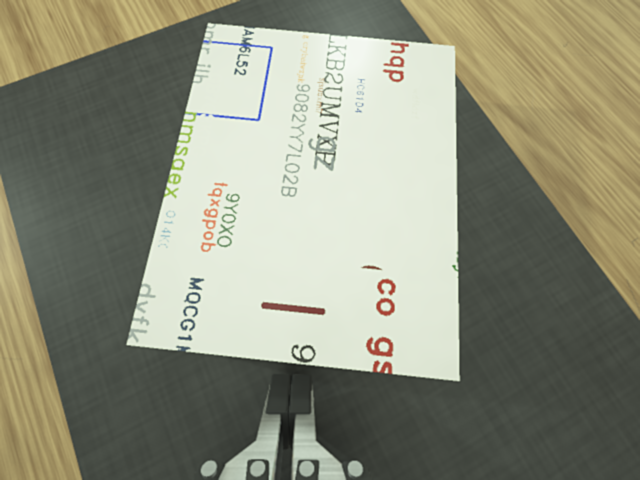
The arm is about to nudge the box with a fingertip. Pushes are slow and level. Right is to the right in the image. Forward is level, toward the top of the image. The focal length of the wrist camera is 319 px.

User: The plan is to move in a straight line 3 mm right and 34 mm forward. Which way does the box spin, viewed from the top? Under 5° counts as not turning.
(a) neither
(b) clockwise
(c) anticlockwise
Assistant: a

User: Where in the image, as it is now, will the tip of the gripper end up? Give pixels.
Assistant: (301, 311)
